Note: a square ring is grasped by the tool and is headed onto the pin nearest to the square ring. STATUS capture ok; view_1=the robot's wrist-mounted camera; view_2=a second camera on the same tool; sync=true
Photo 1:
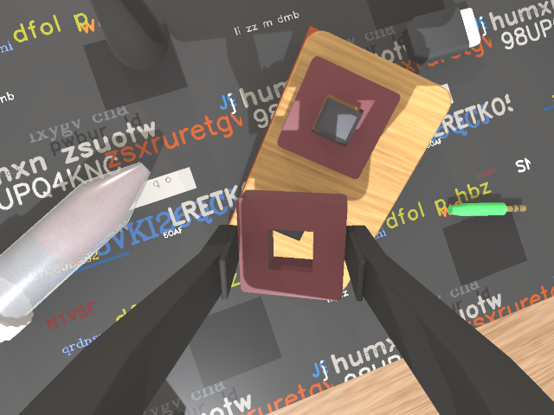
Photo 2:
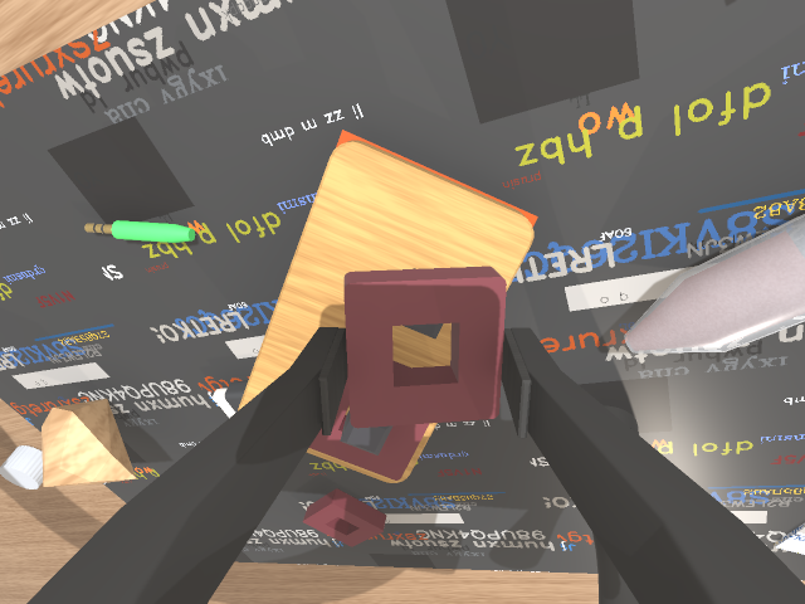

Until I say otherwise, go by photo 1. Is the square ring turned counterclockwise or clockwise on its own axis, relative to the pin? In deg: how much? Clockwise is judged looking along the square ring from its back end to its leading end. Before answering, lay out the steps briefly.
Across its leading end, its midline runs from [245, 235] to [345, 242]
Matched to the pin, that would run from [248, 217] to [339, 260]
So it's rolled about 24° counterclockwise
Final answer: Counterclockwise, 24°

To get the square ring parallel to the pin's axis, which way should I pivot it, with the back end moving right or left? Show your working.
Leading end at [294, 239]
10 mm back along its center line: [290, 251]
If it were straight, that would be at [294, 251]
The difference has a component of 4.1 px left
At about 2.82 px/mm, that's 4.1 / 2.82 = 1.5 mm
Its back end leans asin(1.5 / 10) = 9° that way, so its leading end points right
Final answer: Right
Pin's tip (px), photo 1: [291, 224]
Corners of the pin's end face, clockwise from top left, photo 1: [285, 210], [306, 218], [297, 237], [276, 229]
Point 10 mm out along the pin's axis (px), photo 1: [291, 233]
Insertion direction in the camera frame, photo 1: [0.04, -0.34, 0.94]
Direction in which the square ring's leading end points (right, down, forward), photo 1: [0.18, -0.35, 0.92]
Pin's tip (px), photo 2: [424, 313]
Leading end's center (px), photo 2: [420, 339]
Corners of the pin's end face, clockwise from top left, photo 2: [415, 293], [446, 306], [432, 334], [402, 321]
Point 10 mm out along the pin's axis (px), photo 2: [424, 327]
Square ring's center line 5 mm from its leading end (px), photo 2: [423, 347]
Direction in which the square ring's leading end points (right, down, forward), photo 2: [-0.11, -0.32, 0.94]
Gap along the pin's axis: 16.4 mm
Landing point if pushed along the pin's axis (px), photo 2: [420, 316]
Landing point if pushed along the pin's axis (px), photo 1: [293, 222]
